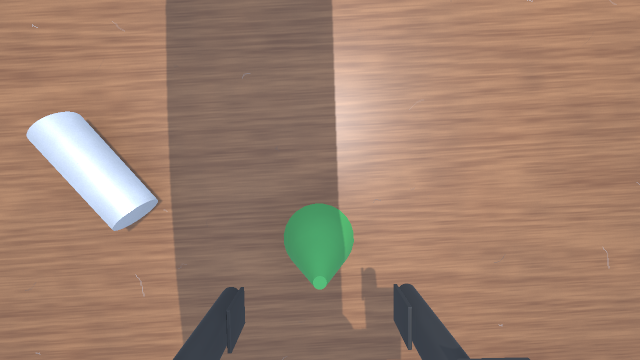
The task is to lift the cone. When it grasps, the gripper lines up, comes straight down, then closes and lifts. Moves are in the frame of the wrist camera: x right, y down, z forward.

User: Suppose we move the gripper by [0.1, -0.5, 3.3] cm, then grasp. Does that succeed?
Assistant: Yes.

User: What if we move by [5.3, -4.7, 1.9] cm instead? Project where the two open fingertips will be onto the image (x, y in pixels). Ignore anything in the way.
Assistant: [358, 196] and [486, 193]
